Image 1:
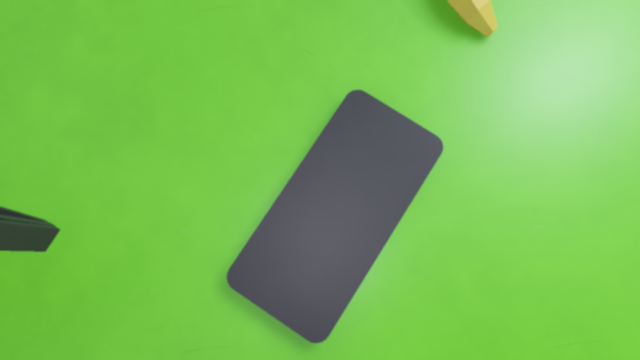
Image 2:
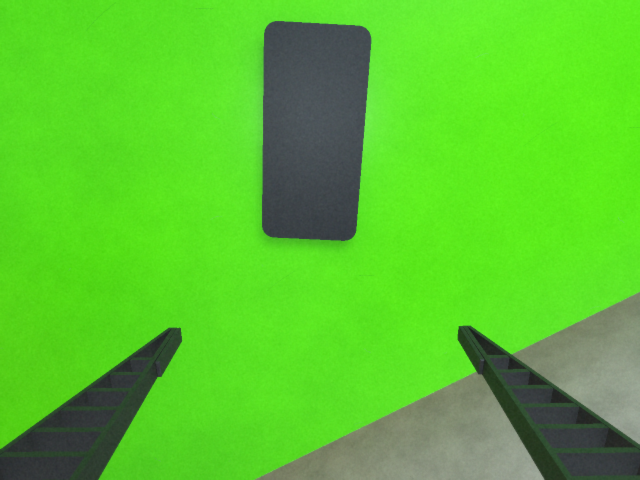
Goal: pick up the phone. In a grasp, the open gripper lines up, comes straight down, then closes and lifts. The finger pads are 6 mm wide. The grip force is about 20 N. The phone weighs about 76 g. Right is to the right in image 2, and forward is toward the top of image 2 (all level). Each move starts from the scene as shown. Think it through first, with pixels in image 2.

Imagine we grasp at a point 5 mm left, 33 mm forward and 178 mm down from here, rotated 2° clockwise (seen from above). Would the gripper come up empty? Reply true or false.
Open fingertips: (243, 169) and (379, 173)
Their height above the table: 5 mm
Way in: clear.
The fingers overlap it by 4 mm from their tips.
Width at the pads: 71 mm
Once gripped, the pads press on it head-on.
Weight: about 76 g
Center of mass: (313, 138), 24 mm horizontally from the middle of where it's gripped
The pads can hold that.
Answer: false

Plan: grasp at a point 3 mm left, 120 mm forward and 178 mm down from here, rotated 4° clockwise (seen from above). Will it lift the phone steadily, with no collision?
Open fingertips: (240, 37) and (387, 47)
Their height above the table: 4 mm
Way in: clear.
The fingers overlap it by 5 mm from their tips.
Width at the pads: 71 mm
Once gripped, the pads press on it head-on.
Weight: about 76 g
Center of mass: (313, 138), 63 mm horizontally from the middle of where it's gripped
The pads can hold that.
Answer: Yes.

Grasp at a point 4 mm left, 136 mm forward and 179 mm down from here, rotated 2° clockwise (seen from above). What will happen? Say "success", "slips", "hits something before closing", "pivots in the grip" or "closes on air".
Open fingertips: (238, 14) and (388, 18)
Their height above the table: 3 mm
Way in: clear.
Between the pads: nothing. They close 1 mm to the side of it.
Answer: closes on air

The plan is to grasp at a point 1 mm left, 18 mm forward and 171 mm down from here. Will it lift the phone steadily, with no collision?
Open fingertips: (249, 193) and (385, 192)
Their height above the table: 11 mm
Way in: clear.
Between the pads: nothing. They close 2 mm short of it.
Answer: No

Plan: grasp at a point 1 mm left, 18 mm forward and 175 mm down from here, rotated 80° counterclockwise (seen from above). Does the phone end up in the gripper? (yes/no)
Open fingertips: (306, 253) and (329, 122)
Their height above the table: 7 mm
Way in: a finger hits the phone at (333, 122).
Answer: no
